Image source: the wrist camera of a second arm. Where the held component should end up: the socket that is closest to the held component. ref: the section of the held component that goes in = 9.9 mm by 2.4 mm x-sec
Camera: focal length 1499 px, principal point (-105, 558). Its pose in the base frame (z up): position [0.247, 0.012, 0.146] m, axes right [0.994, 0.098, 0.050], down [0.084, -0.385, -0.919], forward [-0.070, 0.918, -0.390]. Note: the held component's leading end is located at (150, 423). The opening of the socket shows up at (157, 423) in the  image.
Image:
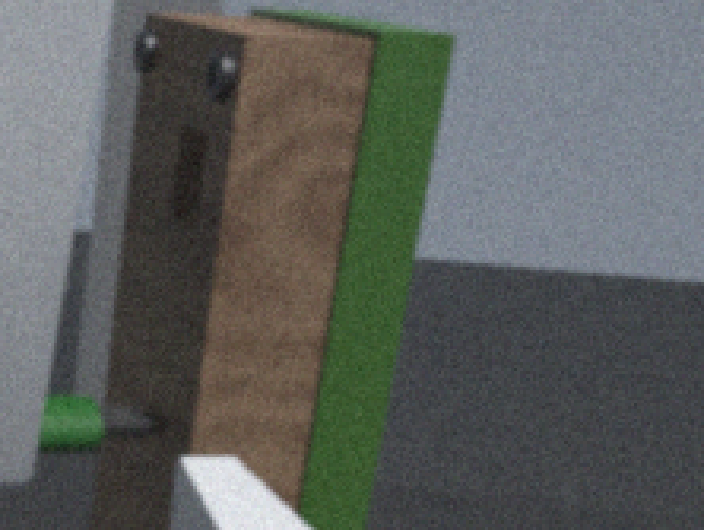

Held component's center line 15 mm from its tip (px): (54, 424)
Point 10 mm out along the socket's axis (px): (93, 423)
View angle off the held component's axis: 70 degrees
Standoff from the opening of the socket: 0.18 cm
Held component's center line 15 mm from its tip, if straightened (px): (53, 421)
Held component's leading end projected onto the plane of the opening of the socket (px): (162, 423)
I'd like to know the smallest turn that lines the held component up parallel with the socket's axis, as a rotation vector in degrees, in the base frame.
[0, 0, -4]
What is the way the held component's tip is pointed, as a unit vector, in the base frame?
[0.96, 0.27, 0.00]
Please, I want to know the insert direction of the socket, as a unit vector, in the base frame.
[0.98, 0.21, 0.00]
